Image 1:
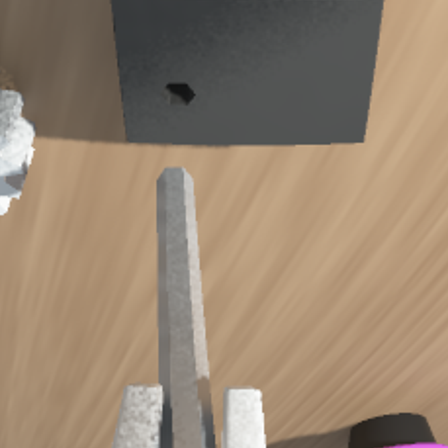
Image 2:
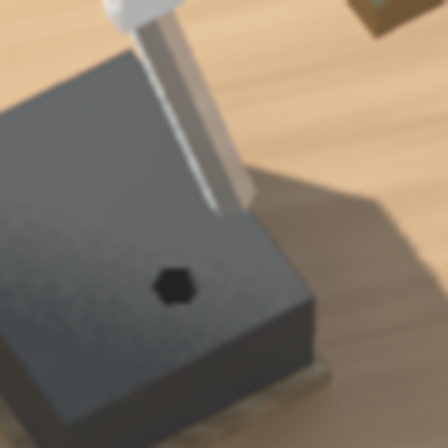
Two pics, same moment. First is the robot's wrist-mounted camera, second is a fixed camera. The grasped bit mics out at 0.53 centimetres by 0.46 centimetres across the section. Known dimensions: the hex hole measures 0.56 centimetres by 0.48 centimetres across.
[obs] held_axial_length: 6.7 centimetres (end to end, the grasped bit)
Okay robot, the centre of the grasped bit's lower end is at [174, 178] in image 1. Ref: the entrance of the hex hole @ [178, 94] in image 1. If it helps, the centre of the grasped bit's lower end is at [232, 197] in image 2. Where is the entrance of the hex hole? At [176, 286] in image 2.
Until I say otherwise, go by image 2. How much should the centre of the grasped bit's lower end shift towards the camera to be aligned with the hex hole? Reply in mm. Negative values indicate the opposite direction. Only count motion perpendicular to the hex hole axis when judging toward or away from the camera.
3.7

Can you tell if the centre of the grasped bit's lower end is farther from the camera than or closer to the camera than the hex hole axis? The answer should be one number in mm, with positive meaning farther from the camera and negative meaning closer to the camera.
3.7

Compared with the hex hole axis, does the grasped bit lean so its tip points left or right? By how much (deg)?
right, 14°

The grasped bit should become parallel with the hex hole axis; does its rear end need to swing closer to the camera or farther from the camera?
farther

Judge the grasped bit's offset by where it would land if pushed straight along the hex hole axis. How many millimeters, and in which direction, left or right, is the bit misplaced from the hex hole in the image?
5.9 mm, right

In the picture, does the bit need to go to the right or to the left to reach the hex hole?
It needs to go to the left.
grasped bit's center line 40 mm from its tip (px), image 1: [184, 383]
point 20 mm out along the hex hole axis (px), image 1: [167, 192]
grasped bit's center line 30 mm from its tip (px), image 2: [162, 45]
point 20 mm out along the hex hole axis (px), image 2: [177, 180]
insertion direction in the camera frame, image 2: [0.04, 0.48, 0.87]
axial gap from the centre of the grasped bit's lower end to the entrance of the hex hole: 11.5 mm
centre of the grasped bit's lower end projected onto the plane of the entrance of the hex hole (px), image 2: [231, 258]
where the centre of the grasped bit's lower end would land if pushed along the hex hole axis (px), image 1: [179, 124]

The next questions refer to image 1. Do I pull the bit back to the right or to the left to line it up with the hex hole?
left

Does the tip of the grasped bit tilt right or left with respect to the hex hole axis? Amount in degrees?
left, 4°

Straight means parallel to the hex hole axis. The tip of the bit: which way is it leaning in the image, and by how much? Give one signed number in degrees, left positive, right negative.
4°
